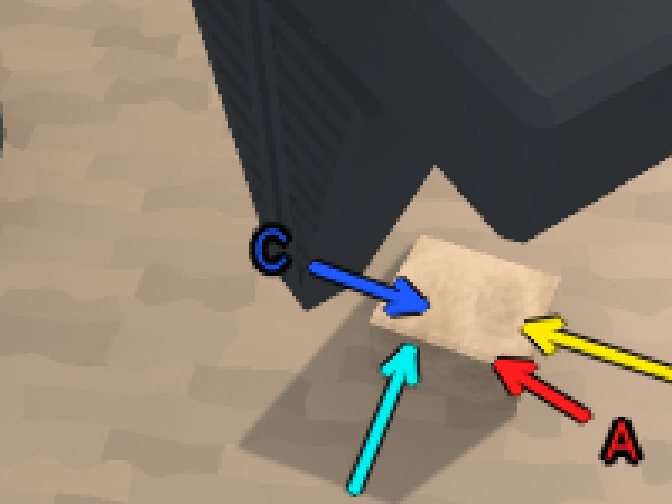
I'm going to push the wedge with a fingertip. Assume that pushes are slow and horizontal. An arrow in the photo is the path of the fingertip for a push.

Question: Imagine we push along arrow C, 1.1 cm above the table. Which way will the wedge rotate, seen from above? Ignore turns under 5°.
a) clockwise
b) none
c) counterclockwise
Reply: b
